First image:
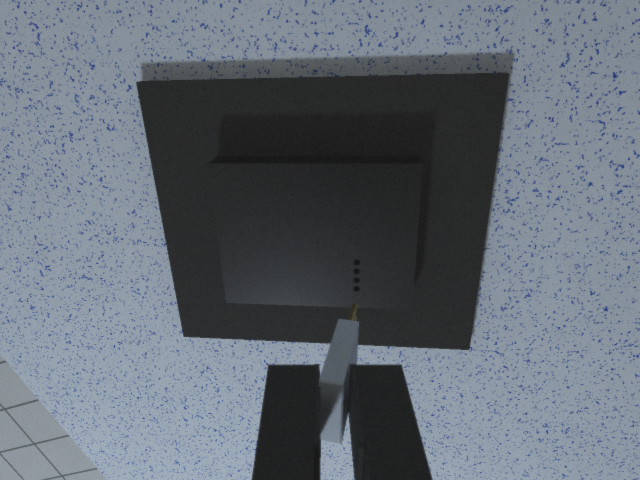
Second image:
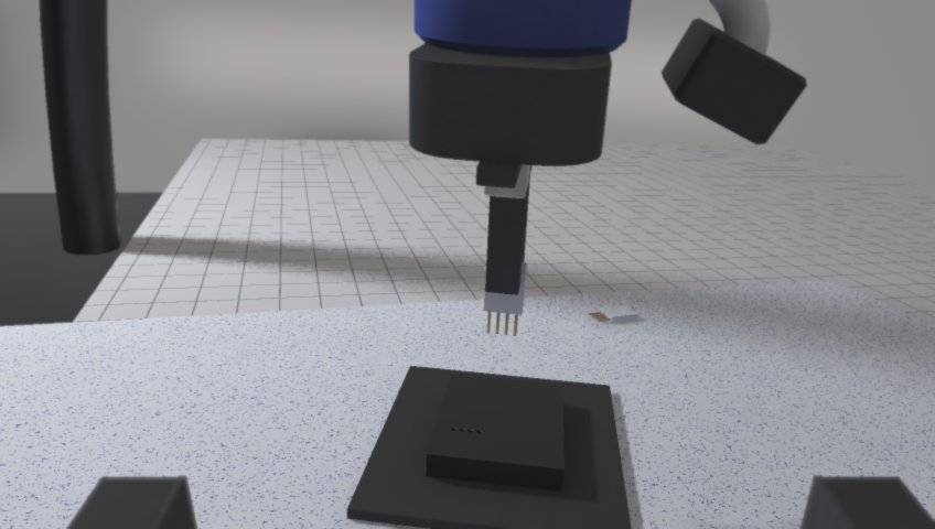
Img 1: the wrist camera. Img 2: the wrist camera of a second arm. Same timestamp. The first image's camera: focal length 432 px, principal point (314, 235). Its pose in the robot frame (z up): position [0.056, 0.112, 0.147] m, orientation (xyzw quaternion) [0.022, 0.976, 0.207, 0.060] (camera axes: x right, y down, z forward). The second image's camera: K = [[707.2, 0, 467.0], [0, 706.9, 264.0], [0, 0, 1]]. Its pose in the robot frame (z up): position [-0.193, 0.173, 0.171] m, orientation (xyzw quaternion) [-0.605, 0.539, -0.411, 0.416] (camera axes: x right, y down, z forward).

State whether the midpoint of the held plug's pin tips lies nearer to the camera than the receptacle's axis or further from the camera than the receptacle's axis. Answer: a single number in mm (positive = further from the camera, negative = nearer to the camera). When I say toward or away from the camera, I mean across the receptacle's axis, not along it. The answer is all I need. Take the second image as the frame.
-0.9
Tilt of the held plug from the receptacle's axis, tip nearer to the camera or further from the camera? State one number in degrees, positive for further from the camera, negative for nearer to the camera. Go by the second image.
-7
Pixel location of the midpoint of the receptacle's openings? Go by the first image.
(356, 275)
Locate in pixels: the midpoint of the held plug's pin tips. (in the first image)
(353, 323)
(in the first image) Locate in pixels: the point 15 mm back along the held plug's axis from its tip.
(343, 364)
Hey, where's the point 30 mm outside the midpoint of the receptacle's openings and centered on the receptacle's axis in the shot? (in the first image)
(354, 327)
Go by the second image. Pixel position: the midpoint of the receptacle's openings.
(466, 430)
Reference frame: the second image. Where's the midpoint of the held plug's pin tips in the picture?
(501, 334)
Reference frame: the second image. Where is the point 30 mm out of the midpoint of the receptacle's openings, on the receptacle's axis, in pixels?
(470, 364)
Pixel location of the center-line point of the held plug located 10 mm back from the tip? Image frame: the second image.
(503, 309)
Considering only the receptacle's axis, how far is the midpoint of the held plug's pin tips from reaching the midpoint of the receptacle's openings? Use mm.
44.6 mm
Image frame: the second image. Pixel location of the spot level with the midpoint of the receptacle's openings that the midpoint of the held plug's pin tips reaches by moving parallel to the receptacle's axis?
(494, 433)
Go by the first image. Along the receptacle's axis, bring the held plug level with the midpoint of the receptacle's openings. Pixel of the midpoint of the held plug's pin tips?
(357, 245)
